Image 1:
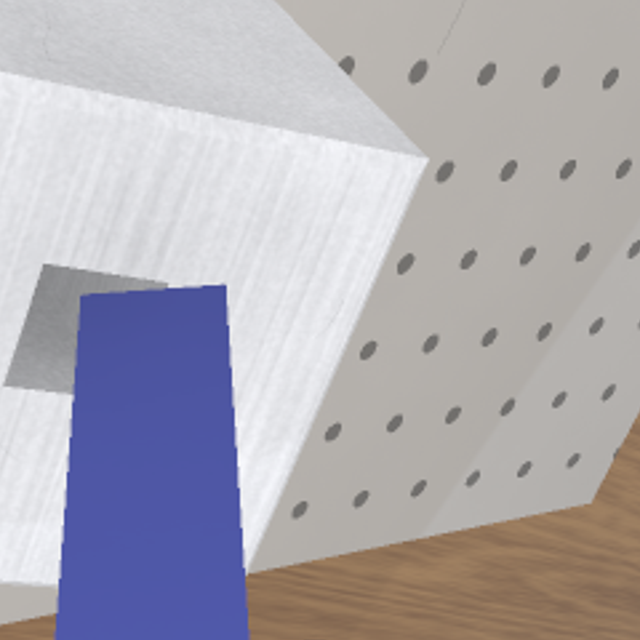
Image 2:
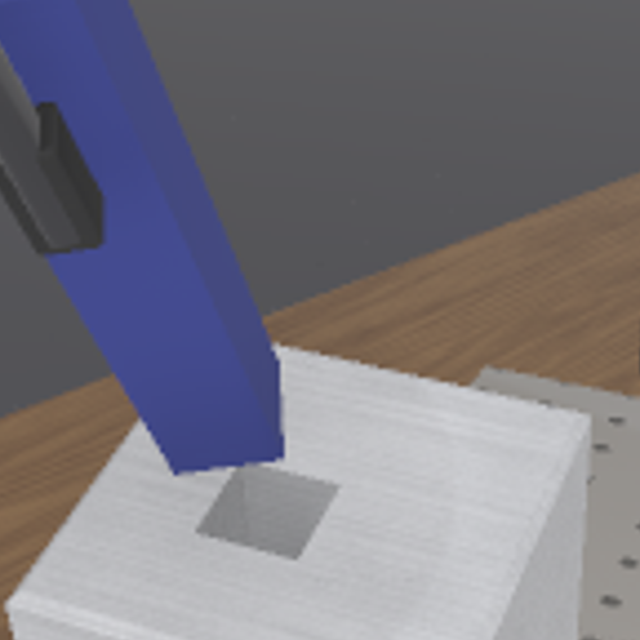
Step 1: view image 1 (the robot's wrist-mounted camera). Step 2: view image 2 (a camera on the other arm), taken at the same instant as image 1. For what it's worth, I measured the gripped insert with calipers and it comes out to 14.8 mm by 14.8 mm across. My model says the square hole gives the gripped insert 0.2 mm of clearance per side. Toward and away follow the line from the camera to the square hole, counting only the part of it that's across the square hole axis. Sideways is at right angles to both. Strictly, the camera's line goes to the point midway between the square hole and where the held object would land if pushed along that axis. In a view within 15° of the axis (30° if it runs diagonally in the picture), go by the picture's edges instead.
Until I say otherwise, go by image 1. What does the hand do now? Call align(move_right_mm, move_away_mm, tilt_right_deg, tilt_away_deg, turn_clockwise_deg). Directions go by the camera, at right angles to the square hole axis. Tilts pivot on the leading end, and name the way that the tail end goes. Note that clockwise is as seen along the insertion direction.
align(-5.3, 2.6, 15, 16, 24)
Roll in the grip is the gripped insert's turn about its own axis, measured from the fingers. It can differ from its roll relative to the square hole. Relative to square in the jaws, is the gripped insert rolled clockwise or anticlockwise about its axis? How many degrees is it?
0°
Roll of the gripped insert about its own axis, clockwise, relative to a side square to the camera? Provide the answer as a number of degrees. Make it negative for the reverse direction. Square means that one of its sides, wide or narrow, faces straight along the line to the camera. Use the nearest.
-4
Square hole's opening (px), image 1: (85, 334)
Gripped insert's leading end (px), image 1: (158, 355)
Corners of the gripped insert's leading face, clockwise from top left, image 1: (80, 294), (225, 284), (233, 414), (94, 424)
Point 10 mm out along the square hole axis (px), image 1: (116, 383)
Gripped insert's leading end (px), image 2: (227, 417)
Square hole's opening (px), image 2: (268, 508)
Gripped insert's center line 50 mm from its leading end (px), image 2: (120, 203)
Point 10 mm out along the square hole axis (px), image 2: (263, 454)
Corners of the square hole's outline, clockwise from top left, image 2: (240, 459), (341, 485), (297, 560), (194, 532)
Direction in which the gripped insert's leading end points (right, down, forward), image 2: [0.21, 0.47, 0.86]
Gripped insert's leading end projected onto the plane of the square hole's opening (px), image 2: (235, 490)
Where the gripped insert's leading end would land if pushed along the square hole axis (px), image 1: (115, 291)
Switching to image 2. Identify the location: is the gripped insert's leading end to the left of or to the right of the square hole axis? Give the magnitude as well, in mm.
Left, 4.2 mm
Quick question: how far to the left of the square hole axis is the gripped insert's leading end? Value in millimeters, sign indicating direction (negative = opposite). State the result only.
4.2
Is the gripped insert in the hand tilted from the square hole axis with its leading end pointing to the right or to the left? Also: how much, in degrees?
Right, 10°
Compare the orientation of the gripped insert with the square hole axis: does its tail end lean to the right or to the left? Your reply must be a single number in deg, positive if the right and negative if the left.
-10
